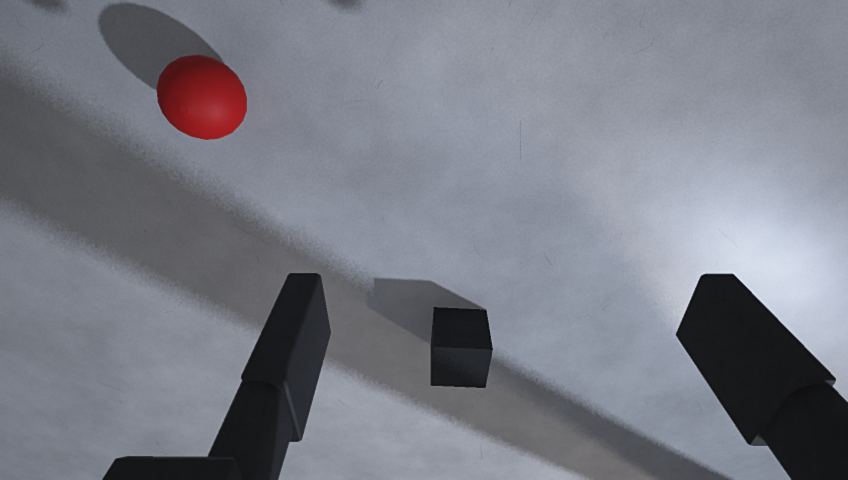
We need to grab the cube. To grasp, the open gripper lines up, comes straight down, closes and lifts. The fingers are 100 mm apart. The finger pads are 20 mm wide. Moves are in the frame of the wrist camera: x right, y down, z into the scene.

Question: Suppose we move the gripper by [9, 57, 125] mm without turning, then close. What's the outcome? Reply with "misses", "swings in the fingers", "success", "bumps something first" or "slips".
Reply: success

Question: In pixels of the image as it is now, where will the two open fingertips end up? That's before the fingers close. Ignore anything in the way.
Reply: [391, 371] and [567, 372]

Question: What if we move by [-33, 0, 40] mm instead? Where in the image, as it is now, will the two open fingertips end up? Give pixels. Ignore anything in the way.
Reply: [264, 288] and [531, 289]

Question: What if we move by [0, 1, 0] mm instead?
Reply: [326, 308] and [686, 309]
